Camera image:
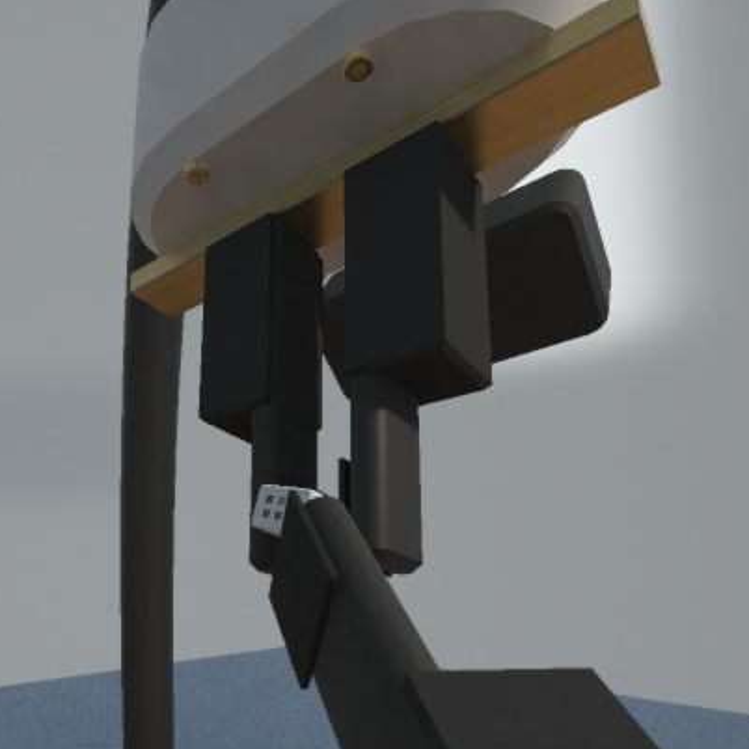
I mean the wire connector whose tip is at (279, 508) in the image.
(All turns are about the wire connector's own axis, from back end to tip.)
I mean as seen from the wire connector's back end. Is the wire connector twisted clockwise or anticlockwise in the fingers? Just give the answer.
Anticlockwise

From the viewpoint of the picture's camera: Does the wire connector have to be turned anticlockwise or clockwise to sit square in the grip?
Anticlockwise

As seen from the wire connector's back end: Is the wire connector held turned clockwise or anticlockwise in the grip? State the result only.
Anticlockwise

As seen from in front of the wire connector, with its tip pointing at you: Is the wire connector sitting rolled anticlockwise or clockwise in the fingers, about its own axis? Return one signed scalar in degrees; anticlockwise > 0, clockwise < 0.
-15
